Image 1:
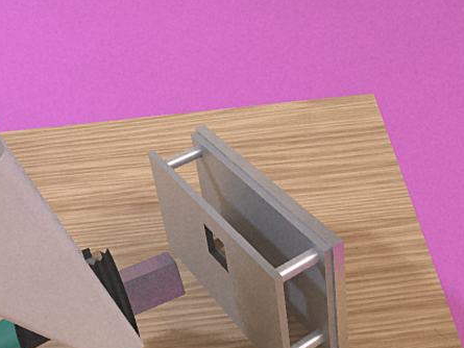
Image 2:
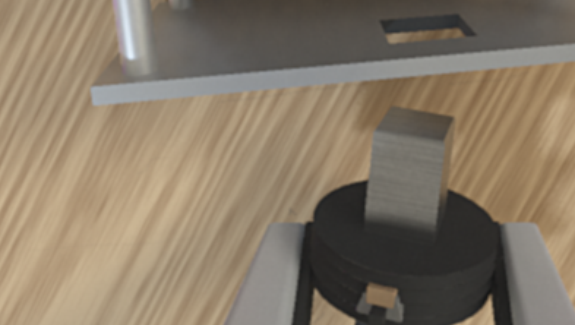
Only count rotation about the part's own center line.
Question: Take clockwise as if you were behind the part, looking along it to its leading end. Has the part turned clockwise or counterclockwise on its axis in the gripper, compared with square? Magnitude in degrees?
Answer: 12.7 degrees counterclockwise
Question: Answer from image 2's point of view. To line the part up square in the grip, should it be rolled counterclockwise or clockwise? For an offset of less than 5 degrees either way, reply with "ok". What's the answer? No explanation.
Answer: counterclockwise
